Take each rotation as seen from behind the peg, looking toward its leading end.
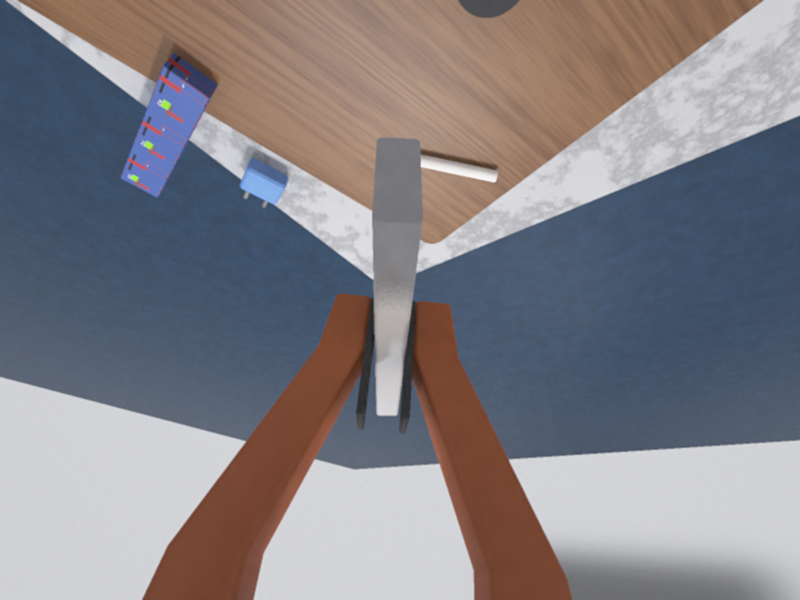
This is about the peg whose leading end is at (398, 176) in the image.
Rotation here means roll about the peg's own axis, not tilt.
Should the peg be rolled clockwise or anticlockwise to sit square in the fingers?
Anticlockwise

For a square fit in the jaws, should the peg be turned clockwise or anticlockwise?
Anticlockwise
